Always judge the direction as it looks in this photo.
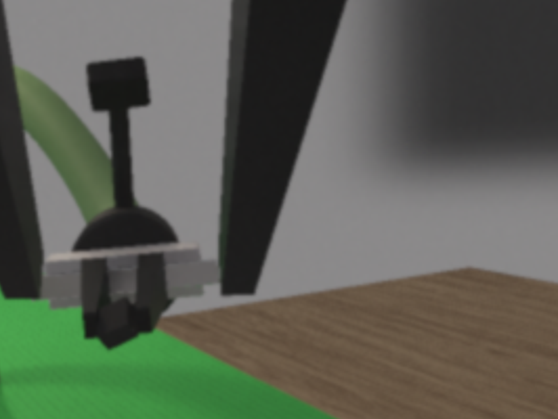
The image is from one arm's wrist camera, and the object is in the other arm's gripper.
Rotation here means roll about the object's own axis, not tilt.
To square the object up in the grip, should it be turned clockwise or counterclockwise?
clockwise

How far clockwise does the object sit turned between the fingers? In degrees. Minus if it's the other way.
-25.2
